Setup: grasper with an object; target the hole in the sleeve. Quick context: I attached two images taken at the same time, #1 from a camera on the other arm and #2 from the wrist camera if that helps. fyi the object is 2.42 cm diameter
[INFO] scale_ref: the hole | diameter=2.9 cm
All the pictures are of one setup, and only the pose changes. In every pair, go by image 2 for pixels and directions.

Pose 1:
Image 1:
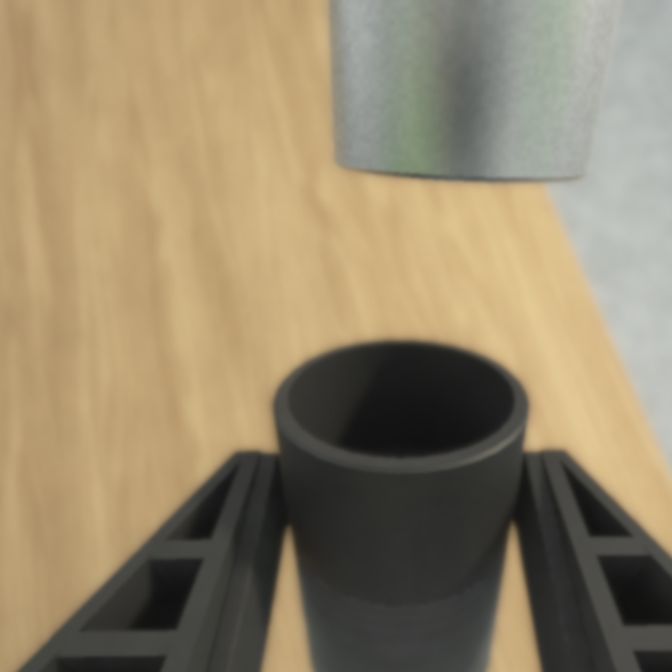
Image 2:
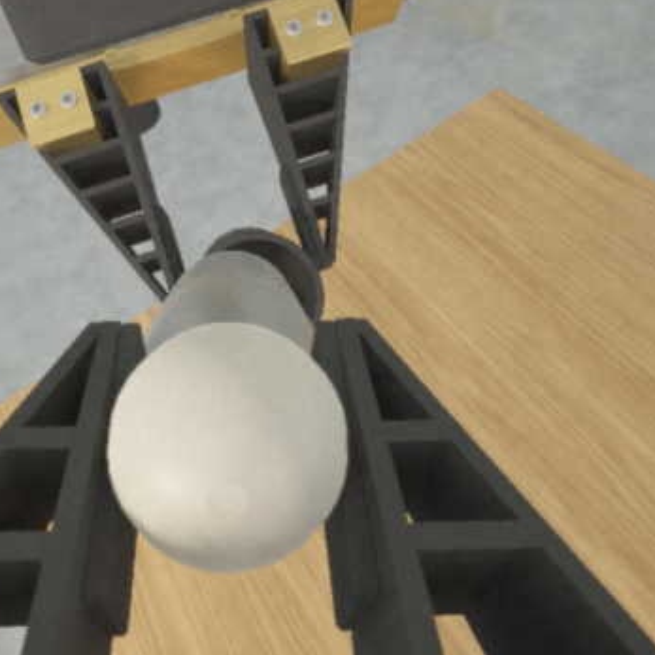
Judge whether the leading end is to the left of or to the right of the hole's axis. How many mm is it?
Left, 6.2 mm

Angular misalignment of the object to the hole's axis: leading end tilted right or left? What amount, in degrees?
Right, 1 degree

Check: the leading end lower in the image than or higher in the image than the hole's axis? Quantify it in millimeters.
Higher, 1.4 mm

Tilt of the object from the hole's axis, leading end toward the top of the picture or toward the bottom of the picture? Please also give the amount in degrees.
Up, 2 degrees

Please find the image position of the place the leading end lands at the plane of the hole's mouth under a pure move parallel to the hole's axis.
(231,293)

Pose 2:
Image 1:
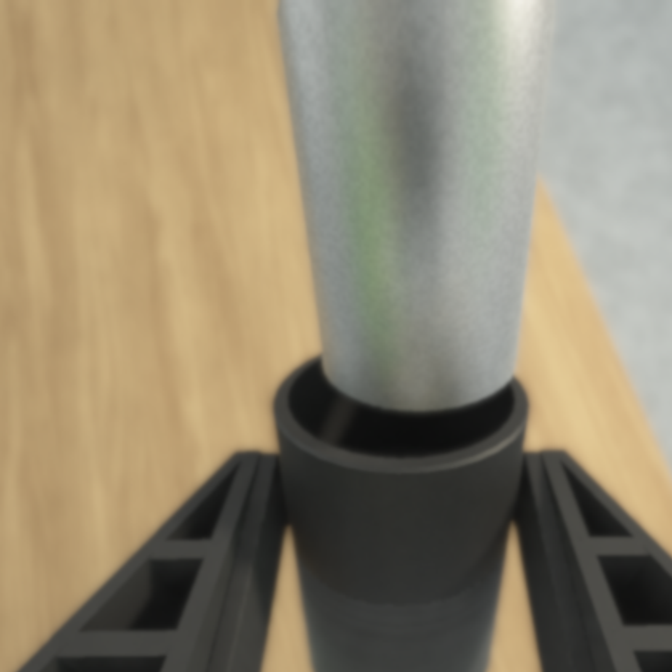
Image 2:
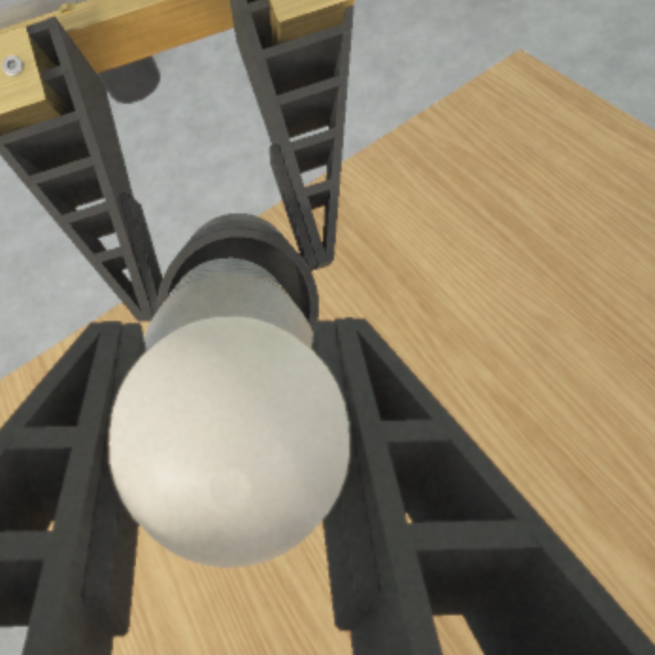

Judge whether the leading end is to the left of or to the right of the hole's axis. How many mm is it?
Left, 1.9 mm

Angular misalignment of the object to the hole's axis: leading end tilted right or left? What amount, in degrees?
Left, 1 degree

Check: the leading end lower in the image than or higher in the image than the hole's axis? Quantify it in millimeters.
Lower, 1.4 mm

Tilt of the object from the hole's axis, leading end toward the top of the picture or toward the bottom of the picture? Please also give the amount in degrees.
Down, 3 degrees

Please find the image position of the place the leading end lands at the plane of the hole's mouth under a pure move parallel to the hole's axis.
(228,314)
